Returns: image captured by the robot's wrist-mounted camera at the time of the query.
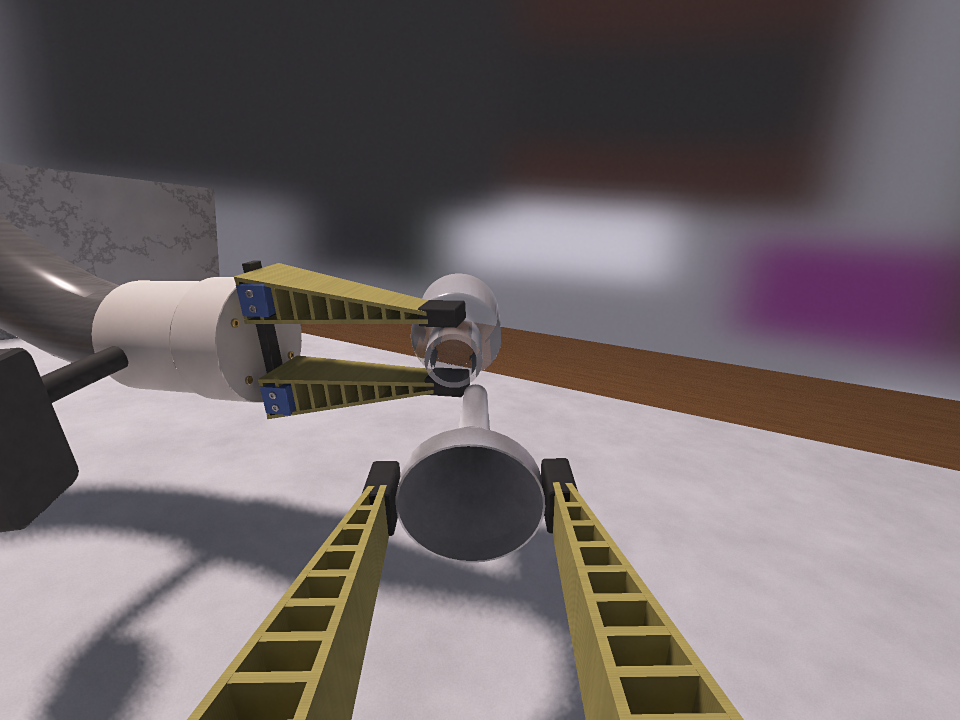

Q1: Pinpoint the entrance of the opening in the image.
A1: (453, 361)

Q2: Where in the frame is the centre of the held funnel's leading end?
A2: (475, 394)

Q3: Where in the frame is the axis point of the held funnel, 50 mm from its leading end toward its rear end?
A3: (472, 452)

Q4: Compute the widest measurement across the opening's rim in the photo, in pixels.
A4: 47 px

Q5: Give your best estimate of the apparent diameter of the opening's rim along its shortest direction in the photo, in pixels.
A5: 43 px

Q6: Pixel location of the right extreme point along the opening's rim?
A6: (476, 362)

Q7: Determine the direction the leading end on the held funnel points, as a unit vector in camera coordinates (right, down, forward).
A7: [0.01, -0.41, 0.91]

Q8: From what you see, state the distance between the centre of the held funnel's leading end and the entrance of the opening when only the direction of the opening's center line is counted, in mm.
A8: 3.4 mm

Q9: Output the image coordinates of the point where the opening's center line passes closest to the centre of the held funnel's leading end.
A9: (453, 363)

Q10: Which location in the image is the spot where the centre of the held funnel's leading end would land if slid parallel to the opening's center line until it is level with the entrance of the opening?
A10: (475, 391)

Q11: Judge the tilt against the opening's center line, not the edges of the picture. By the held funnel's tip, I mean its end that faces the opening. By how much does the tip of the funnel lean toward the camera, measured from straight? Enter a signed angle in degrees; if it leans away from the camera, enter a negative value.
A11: 2°

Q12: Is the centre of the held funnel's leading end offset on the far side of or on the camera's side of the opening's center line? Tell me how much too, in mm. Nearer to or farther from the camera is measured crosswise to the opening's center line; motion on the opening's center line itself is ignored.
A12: far side, 16.1 mm

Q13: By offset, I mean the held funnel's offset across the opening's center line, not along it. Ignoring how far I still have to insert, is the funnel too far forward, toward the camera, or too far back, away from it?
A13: It's too far back.

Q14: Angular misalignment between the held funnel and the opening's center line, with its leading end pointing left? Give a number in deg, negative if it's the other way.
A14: -1
